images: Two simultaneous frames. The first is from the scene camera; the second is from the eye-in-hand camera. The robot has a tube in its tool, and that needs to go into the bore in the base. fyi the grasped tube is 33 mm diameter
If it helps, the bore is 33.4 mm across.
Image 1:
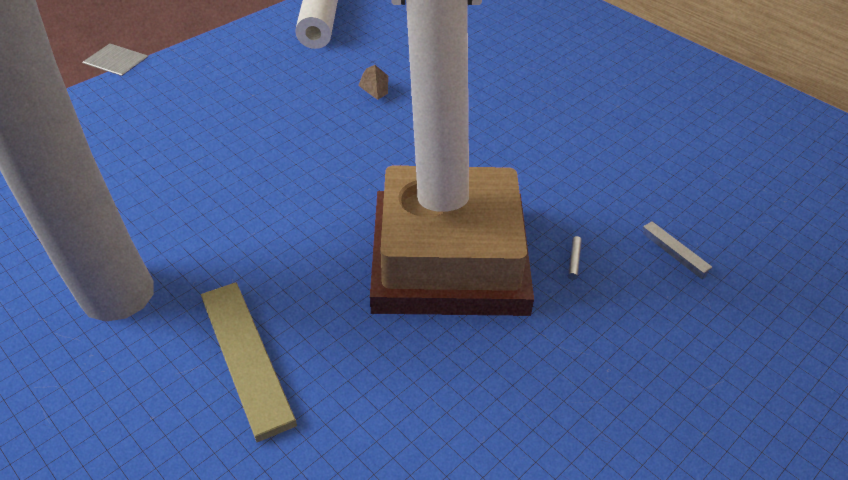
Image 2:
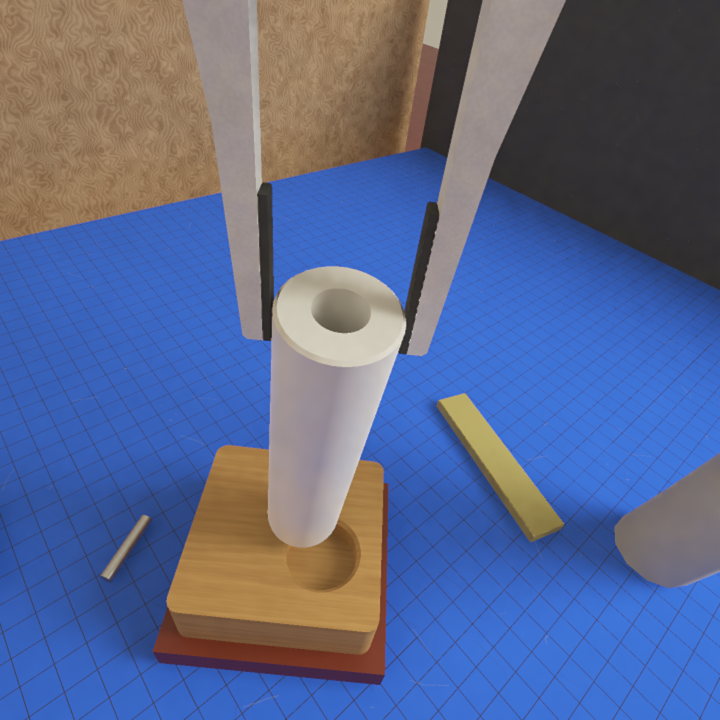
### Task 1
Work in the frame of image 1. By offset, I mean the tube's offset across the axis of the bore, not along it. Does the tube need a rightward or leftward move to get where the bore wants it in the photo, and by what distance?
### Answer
Leftward, 11 mm

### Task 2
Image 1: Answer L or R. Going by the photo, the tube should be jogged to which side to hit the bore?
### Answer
L

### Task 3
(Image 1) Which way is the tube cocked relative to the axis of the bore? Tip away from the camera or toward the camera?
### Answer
Toward

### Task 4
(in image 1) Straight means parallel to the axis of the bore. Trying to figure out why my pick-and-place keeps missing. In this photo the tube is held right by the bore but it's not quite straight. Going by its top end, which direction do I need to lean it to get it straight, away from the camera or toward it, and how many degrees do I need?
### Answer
Toward the camera, 9°

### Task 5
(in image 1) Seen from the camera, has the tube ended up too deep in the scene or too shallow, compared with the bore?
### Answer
Too shallow

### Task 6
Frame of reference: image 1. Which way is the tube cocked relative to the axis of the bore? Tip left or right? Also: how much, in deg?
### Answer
Right, 4°

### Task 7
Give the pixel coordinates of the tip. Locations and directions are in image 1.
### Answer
[443, 196]

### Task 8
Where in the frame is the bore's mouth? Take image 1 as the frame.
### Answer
[426, 197]

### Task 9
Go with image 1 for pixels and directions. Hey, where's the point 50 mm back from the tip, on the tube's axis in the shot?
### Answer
[441, 127]

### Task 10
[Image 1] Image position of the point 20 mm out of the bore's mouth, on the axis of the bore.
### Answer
[426, 174]

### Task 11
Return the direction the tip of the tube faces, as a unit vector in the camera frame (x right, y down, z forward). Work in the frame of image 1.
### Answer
[0.04, 0.80, 0.60]

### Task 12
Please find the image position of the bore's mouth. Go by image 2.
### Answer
[321, 551]

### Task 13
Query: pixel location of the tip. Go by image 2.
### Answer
[303, 511]

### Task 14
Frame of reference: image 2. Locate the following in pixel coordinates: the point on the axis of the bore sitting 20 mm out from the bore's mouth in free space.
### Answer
[324, 531]

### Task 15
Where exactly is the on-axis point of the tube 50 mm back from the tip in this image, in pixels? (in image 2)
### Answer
[311, 465]

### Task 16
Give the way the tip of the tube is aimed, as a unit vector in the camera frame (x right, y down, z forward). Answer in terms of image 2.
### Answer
[-0.16, 0.60, 0.78]

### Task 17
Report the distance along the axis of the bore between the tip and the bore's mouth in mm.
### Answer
12 mm

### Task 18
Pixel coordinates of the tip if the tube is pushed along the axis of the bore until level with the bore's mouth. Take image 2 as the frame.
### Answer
[302, 524]

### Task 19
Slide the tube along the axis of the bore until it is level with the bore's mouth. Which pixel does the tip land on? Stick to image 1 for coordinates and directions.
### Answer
[442, 210]
